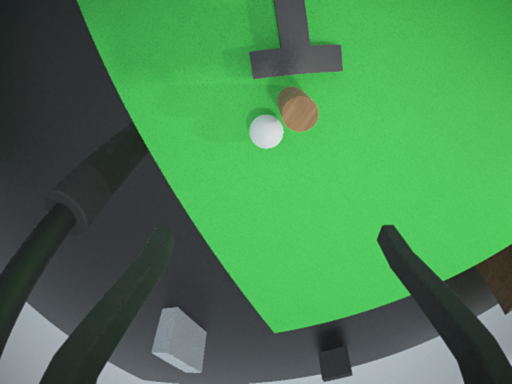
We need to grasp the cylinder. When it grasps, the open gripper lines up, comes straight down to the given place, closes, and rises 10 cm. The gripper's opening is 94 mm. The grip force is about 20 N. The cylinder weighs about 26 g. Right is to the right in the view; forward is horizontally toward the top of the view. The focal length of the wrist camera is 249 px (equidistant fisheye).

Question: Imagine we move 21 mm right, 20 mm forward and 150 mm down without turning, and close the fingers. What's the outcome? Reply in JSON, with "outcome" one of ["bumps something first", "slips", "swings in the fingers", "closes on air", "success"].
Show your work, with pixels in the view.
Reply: Open fingertips: [239, 106] and [338, 109]
Their height above the table: 32 mm
Way in: clear.
The fingers overlap it by 22 mm from their tips.
Width at the pads: 31 mm
Once gripped, the pads press on it head-on.
Weight: about 26 g
Center of mass: [295, 107], 1 mm horizontally from the middle of where it's gripped
The pads can hold that.
Answer: {"outcome": "success"}

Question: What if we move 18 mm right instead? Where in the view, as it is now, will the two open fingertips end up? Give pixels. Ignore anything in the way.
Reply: [211, 236] and [408, 231]

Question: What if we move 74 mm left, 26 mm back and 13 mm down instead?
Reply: [82, 245] and [223, 255]

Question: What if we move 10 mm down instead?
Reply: [178, 221] and [371, 220]

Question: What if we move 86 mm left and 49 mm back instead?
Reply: [76, 280] and [204, 297]

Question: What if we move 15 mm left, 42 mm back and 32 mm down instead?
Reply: [176, 248] and [321, 249]

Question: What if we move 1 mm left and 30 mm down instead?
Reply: [186, 197] and [358, 197]

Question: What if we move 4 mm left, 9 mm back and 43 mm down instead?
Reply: [187, 198] and [342, 198]
